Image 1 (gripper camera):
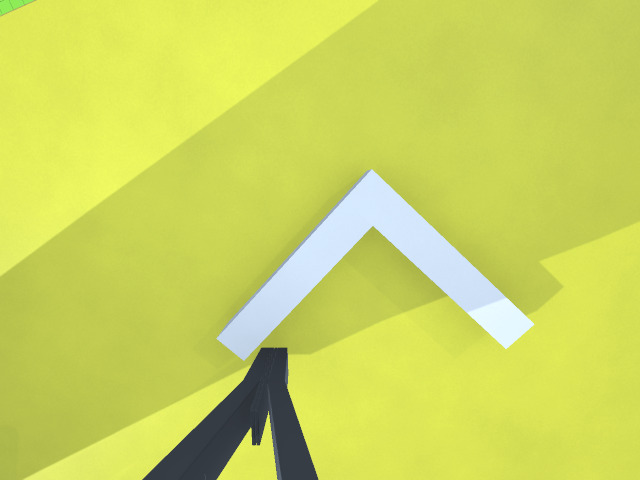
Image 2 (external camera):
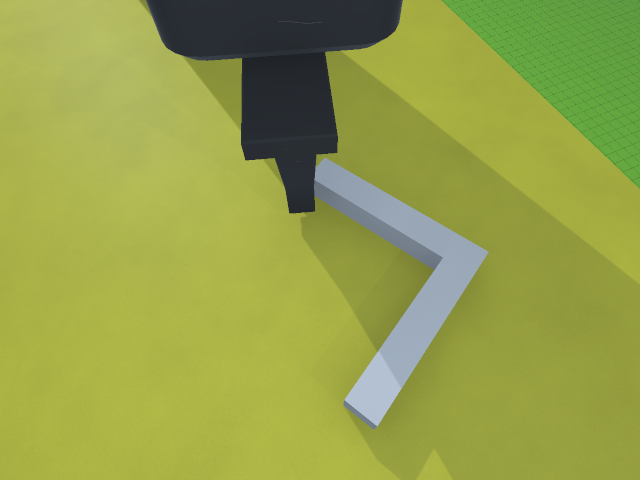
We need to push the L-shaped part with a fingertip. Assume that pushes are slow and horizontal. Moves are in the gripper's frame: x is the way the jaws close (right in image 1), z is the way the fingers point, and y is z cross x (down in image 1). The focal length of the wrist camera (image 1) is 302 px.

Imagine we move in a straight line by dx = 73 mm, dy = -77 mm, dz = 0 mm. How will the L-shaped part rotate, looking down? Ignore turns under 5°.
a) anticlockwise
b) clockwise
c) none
c

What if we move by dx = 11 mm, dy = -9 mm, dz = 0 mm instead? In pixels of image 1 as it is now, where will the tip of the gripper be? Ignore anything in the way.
(300, 342)

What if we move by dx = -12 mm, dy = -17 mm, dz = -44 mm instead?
(206, 395)
